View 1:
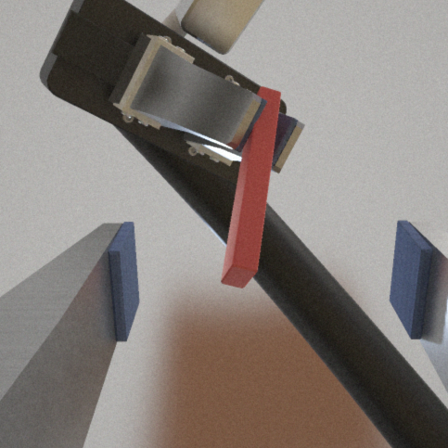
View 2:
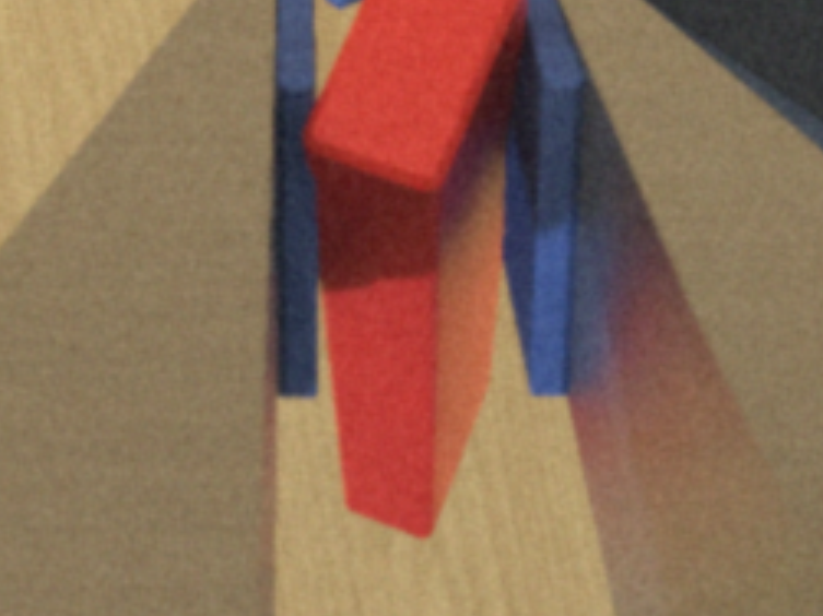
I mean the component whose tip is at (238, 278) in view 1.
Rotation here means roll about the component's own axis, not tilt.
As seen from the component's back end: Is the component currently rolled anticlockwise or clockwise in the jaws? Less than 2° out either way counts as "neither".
Clockwise
